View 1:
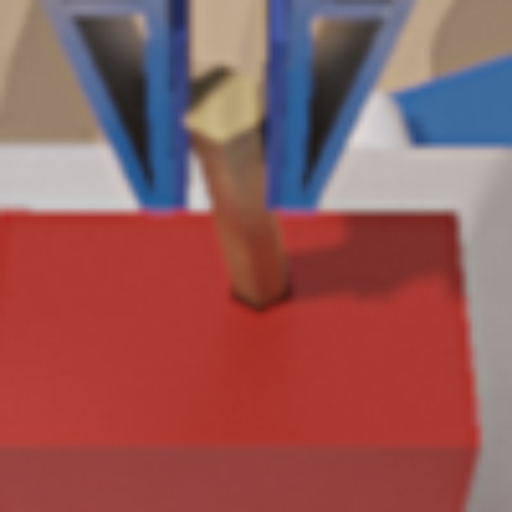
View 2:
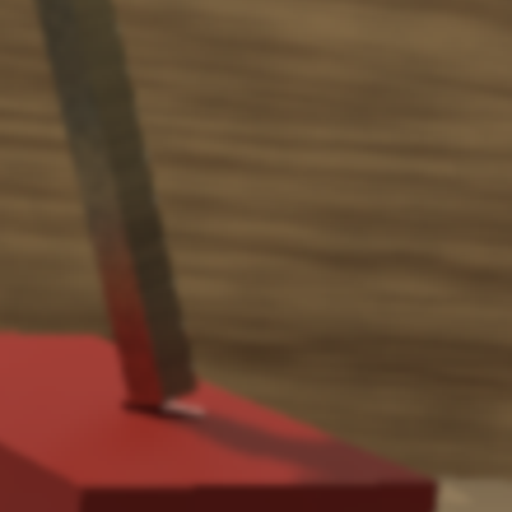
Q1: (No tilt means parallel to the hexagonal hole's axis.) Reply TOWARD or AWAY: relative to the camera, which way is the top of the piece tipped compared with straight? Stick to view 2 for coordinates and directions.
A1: TOWARD
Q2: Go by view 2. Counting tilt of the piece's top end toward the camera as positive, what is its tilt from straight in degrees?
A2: 7°
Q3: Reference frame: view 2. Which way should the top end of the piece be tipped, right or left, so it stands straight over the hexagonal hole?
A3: It should be tipped right.
